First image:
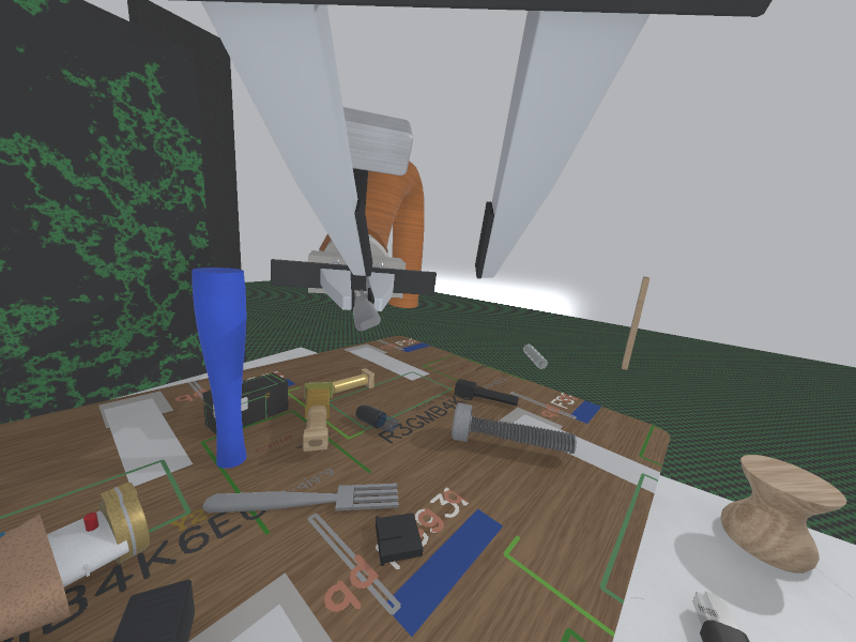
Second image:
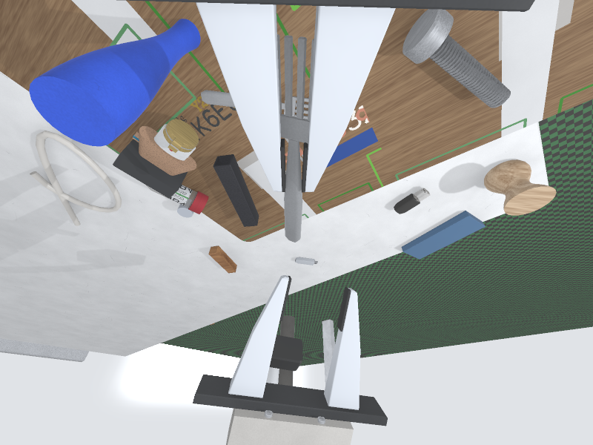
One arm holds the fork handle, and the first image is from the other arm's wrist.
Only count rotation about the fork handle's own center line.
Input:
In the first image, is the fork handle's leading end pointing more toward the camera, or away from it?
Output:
Toward

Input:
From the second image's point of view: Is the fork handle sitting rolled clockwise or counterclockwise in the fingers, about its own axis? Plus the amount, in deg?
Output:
Clockwise, 25 degrees

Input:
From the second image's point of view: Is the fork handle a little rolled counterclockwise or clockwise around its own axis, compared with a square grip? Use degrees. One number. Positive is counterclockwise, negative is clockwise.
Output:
-25
